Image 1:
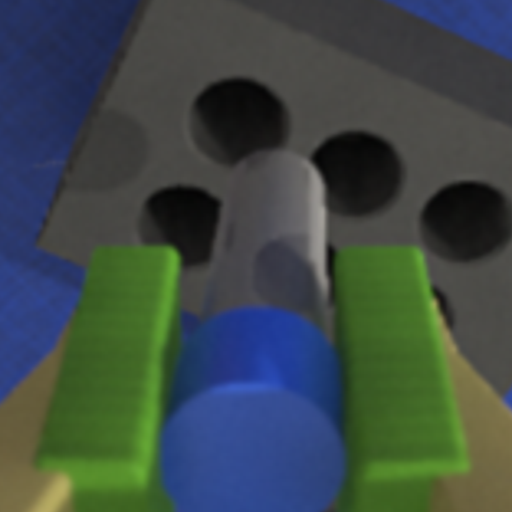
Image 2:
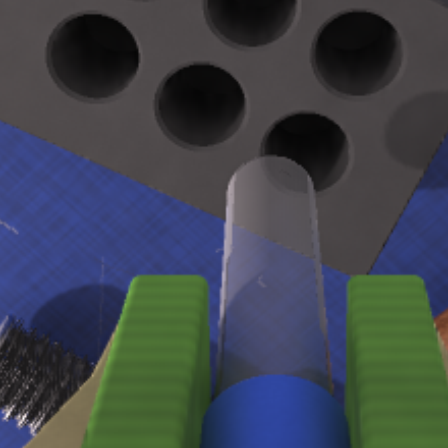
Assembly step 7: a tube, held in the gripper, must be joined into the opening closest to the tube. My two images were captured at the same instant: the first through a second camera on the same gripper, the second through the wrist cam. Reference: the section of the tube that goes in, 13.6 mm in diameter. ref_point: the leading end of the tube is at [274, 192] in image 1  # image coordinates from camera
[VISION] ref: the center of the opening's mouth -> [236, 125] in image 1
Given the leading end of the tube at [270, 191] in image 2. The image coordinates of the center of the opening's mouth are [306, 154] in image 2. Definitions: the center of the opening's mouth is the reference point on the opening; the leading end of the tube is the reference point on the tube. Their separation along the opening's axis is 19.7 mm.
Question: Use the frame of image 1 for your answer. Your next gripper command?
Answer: Tilt the tube's rear end 6° away from the viewer, pivoting on its tip. Move the tube 6 mm to the left and 1 mm toward the viewer. Then push it straight in.

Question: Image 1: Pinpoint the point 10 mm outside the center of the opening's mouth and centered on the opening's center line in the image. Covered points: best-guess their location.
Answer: [234, 152]

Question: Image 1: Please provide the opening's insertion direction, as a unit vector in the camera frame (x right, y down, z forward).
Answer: [0.00, -0.28, 0.96]

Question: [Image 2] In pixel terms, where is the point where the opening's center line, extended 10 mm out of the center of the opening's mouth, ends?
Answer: [307, 177]

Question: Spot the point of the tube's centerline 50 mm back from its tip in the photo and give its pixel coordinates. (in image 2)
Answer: [274, 415]

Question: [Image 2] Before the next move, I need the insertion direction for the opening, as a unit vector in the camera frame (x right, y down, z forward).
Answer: [0.00, -0.26, 0.97]

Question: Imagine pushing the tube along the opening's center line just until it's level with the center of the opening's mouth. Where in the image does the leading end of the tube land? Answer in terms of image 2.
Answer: [273, 146]

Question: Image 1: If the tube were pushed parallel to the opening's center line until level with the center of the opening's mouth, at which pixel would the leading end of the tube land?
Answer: [275, 135]

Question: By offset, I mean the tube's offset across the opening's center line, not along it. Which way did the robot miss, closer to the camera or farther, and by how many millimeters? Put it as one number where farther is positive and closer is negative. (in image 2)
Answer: -2 mm

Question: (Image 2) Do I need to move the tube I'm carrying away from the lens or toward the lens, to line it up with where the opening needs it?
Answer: I need to move it away from the lens.
